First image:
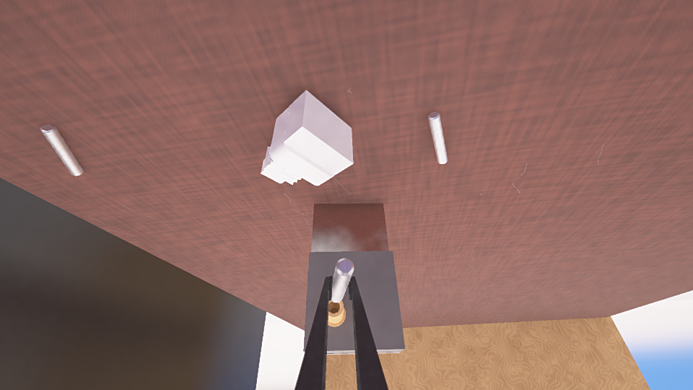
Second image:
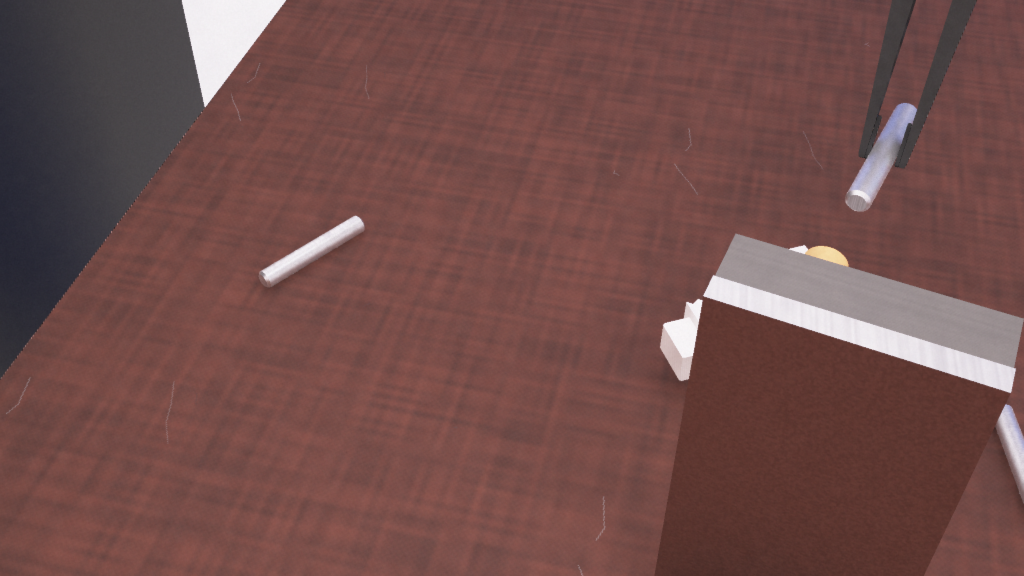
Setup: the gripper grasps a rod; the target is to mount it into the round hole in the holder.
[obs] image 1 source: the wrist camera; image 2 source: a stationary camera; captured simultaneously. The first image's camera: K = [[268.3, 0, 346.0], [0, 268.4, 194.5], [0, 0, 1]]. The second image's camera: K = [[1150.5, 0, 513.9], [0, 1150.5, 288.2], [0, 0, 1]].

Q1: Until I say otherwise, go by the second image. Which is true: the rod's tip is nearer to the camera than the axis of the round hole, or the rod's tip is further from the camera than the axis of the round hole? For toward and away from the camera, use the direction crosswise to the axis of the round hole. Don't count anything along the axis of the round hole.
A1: nearer
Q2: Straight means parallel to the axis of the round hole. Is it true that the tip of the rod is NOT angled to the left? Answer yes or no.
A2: no
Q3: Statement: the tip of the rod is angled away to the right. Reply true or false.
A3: false
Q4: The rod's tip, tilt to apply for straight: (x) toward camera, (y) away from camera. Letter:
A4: x
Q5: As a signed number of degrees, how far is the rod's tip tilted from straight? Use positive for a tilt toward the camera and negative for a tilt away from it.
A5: -1.6°
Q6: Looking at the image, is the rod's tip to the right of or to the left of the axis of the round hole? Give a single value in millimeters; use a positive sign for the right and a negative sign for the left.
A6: 2.2
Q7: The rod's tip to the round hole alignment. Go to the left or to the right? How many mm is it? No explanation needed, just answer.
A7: 2.2 mm left
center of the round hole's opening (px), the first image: (333, 306)
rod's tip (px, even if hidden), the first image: (336, 296)
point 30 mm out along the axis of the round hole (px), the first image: (332, 295)
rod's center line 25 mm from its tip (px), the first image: (339, 285)
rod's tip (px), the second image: (856, 202)
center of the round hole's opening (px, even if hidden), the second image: (825, 264)
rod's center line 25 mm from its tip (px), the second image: (880, 160)
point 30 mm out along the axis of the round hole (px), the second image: (847, 207)
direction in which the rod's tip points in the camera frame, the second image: [-0.50, 0.62, -0.61]
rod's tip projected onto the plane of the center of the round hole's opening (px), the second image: (833, 264)
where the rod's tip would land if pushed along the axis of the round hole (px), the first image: (337, 307)
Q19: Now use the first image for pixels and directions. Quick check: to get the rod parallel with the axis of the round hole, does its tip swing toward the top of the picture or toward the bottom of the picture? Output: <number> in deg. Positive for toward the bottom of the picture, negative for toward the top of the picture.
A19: 1.1
